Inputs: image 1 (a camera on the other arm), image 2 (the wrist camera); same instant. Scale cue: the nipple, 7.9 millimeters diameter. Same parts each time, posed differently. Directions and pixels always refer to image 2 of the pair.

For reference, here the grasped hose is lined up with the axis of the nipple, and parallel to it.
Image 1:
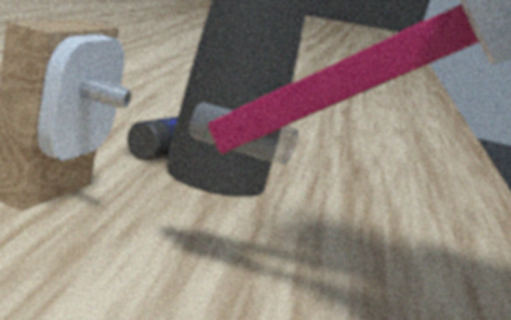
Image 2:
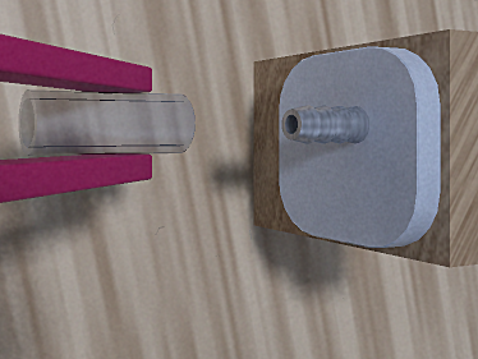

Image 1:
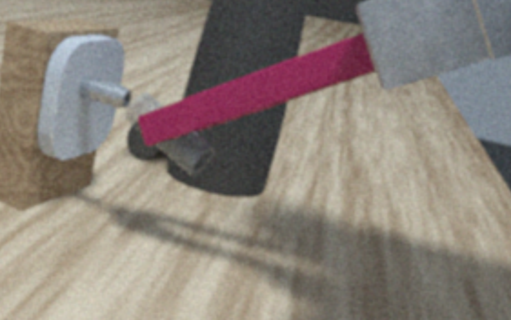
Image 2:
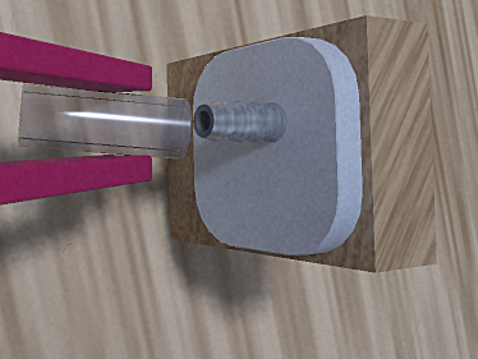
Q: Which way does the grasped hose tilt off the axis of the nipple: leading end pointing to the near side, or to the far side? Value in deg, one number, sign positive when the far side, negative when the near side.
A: -20
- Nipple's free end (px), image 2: [203, 121]

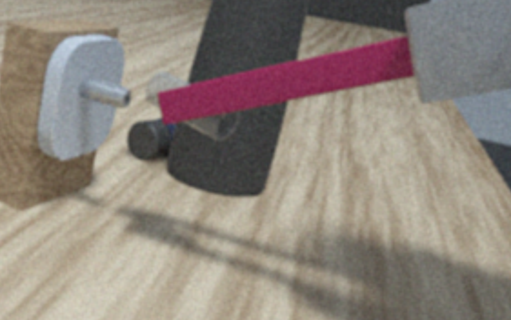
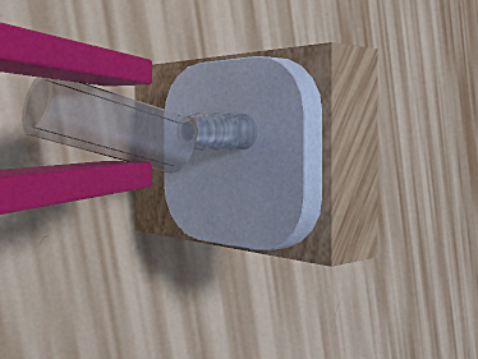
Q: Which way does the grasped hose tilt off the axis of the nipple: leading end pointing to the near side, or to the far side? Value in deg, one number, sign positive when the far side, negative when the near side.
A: -7
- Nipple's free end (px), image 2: [187, 131]

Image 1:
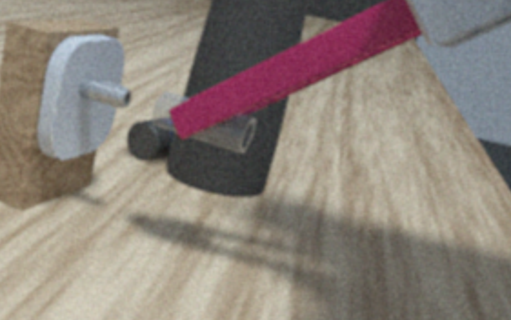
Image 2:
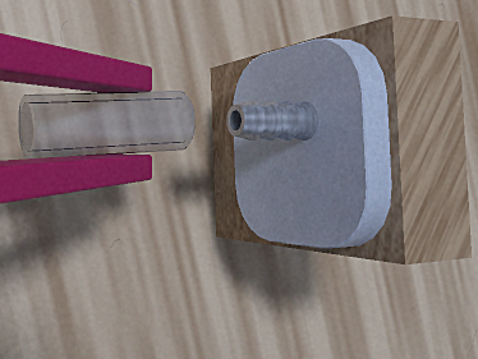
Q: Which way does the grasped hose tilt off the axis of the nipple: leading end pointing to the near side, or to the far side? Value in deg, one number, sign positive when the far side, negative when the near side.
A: -1
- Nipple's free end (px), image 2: [235, 120]
